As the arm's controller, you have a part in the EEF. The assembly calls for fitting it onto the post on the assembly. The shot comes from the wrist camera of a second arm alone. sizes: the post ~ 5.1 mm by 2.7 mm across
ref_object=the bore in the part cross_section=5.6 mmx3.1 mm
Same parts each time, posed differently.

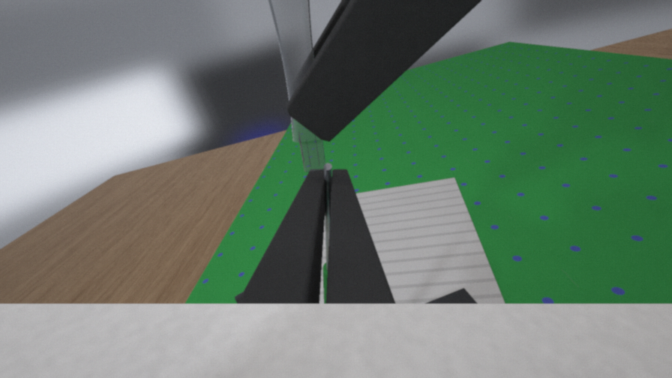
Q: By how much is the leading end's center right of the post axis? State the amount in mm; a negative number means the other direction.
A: -4

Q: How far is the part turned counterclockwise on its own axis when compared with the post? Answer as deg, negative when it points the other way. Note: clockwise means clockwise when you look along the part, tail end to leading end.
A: 6.2
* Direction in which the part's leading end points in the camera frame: [0.10, 0.84, 0.53]

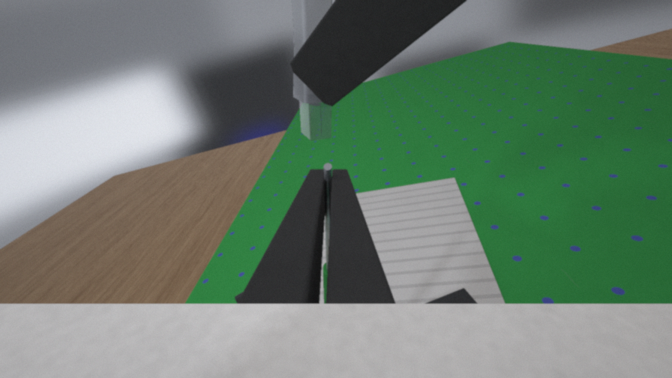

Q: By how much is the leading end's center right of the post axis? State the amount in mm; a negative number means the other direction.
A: -3

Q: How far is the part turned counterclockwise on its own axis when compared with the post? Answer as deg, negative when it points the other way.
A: 23.1
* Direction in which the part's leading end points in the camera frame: [0.00, 0.88, 0.47]
